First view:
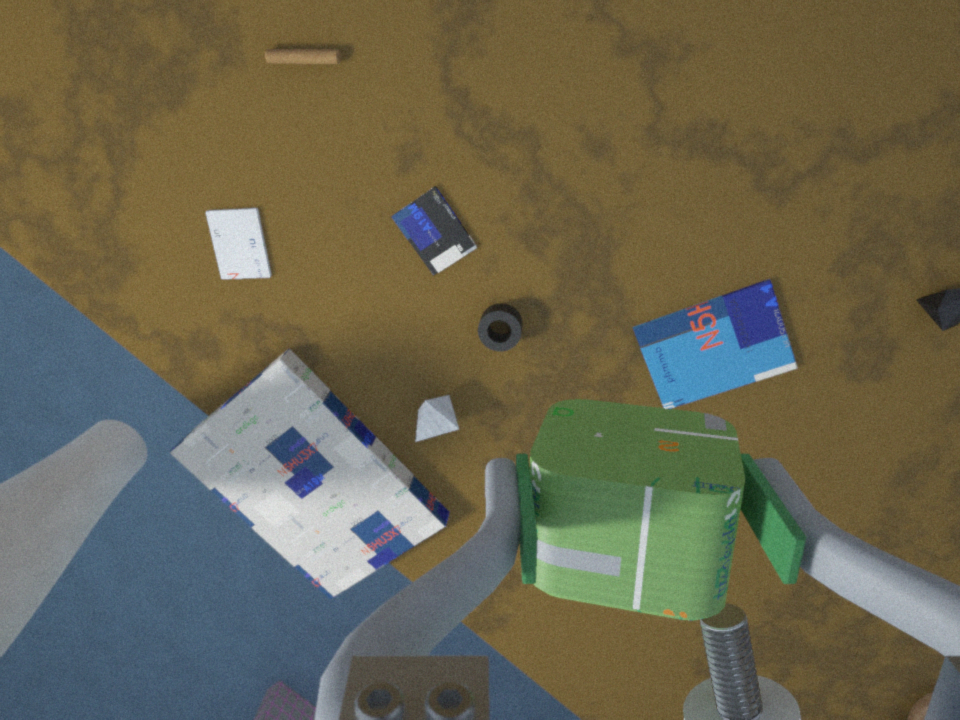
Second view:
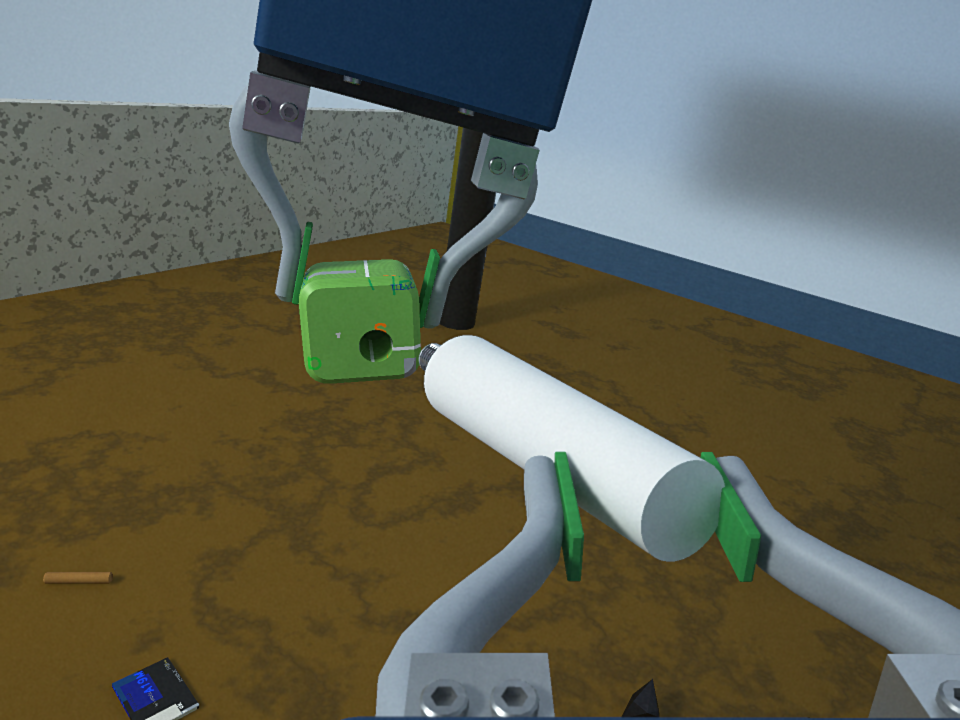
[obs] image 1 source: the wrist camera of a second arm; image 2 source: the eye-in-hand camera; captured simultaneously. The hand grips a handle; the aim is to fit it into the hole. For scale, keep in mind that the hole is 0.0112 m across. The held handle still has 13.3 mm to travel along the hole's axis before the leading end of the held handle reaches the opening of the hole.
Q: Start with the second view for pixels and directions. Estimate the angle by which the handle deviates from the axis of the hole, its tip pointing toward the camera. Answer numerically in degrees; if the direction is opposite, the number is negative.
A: -1
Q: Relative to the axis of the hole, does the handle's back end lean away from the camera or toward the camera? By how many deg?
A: Toward, 1°
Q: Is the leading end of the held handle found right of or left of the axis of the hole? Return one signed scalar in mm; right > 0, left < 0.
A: 16.5
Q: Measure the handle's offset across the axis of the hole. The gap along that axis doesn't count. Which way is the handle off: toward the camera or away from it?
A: Away from the camera, 3.7 mm.
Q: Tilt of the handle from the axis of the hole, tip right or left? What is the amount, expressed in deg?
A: Left, 16°
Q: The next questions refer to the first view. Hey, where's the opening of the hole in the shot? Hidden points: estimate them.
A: (647, 551)
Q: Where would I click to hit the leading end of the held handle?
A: (722, 615)
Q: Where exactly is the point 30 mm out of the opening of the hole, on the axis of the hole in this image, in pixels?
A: (634, 664)
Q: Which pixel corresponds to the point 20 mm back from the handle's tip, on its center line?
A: (737, 696)
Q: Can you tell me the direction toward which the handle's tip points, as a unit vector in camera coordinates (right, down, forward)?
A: [-0.23, -0.95, -0.19]
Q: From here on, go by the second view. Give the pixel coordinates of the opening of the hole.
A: (376, 346)
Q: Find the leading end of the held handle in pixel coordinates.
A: (432, 358)
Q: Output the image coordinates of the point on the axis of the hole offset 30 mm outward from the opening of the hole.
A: (380, 379)
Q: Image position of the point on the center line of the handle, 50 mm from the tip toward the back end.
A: (508, 404)
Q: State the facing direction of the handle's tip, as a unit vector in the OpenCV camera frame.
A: [-0.44, -0.23, 0.87]
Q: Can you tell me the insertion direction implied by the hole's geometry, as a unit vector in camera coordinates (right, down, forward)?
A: [-0.18, -0.34, 0.92]
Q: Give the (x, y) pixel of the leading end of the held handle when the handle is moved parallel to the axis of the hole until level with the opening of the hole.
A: (427, 344)
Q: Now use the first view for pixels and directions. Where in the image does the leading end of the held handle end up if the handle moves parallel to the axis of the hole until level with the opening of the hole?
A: (730, 562)
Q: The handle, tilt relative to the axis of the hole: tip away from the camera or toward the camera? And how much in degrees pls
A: Away, 3°
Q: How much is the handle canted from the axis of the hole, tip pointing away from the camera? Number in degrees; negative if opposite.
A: 3
